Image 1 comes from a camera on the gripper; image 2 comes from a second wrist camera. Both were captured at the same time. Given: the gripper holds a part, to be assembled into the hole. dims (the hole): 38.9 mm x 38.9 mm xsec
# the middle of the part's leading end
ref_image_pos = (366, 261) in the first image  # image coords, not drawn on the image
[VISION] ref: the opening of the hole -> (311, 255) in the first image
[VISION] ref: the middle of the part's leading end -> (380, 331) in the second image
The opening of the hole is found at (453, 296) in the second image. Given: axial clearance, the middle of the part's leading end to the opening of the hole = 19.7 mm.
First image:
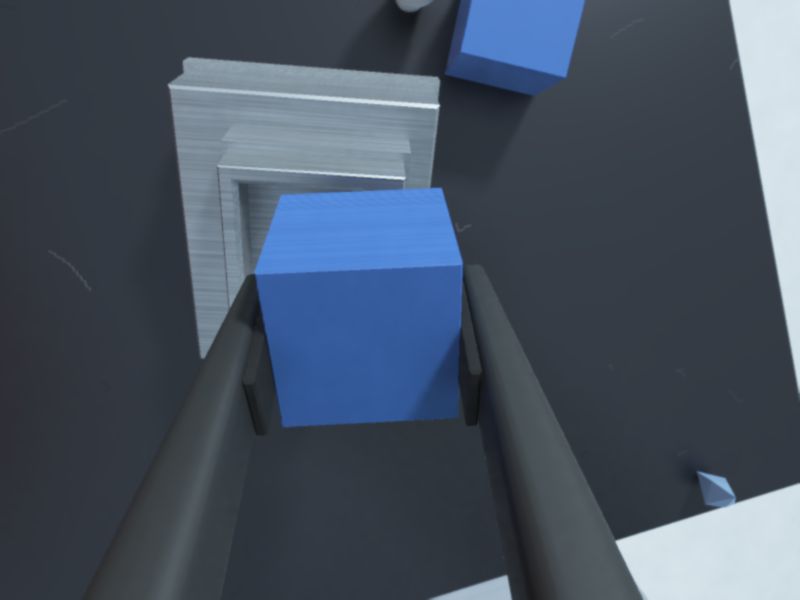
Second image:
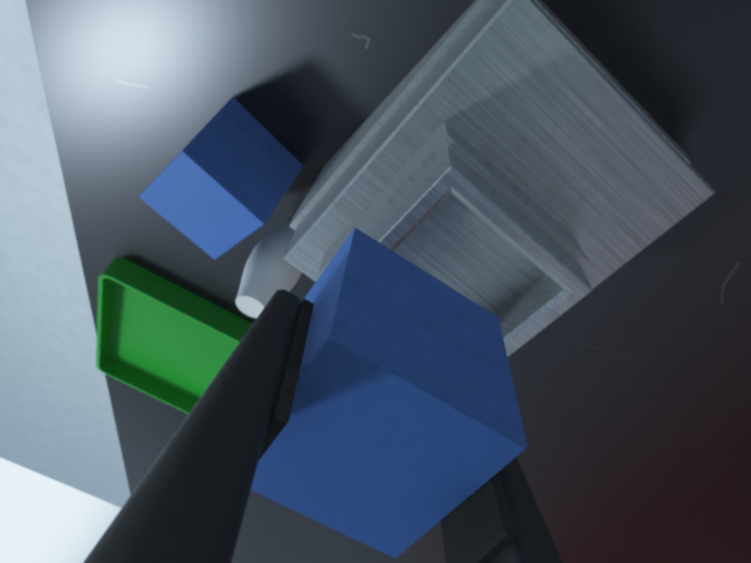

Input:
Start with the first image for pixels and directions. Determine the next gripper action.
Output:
Roll the part 6 degrees clockwise, as seen from its back end. Move the part 14.3 mm left and 10.5 mm away from the camera. Then slide it straight in.
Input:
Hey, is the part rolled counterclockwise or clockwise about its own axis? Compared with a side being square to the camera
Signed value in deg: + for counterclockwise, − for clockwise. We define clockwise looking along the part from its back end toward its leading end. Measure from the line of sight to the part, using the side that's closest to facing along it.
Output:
4
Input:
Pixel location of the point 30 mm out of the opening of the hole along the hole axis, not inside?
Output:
(300, 313)
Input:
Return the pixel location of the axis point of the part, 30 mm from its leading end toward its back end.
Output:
(365, 330)
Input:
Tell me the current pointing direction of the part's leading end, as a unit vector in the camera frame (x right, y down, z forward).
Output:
[-0.04, -0.52, 0.85]
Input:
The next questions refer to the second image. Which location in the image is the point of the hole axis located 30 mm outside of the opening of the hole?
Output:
(462, 373)
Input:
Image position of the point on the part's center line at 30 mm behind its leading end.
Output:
(370, 430)
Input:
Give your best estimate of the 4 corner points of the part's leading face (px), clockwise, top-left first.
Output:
(355, 226), (498, 316), (400, 417), (269, 345)
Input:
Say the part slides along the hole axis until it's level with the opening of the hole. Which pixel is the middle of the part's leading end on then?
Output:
(384, 286)
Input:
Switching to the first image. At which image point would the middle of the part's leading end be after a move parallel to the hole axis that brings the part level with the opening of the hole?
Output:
(367, 228)
